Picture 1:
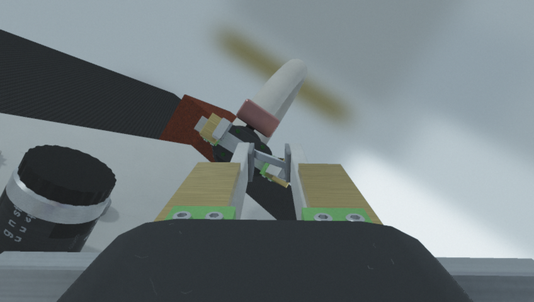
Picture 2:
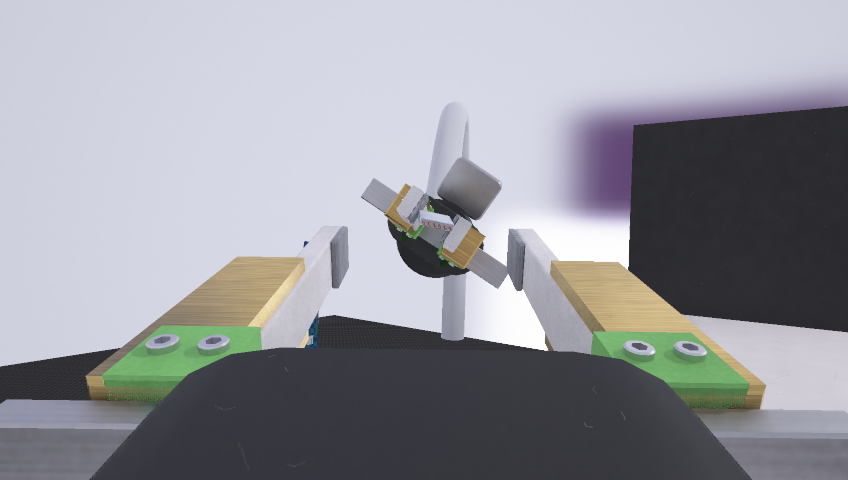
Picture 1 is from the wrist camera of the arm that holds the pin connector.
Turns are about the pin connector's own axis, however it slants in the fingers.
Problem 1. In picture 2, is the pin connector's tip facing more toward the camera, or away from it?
Toward

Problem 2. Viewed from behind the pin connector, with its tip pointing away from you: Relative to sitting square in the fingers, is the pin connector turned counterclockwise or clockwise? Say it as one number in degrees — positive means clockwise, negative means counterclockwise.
20.2

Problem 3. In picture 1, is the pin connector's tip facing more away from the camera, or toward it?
Away

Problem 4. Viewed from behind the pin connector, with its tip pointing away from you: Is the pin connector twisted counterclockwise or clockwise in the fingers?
Clockwise
